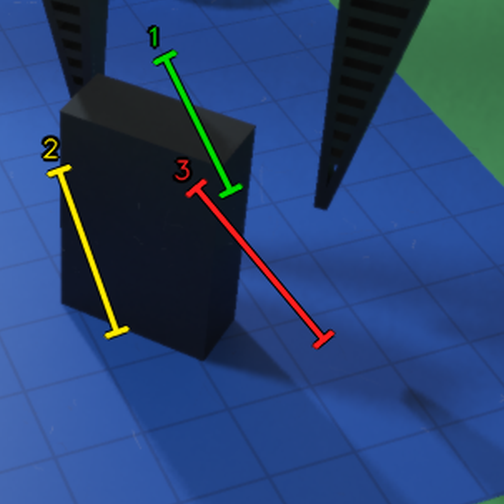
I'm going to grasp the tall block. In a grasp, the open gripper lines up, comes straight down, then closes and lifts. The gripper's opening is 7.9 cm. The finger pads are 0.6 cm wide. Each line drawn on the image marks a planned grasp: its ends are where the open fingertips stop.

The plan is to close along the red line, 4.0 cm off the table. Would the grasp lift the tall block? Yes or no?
No
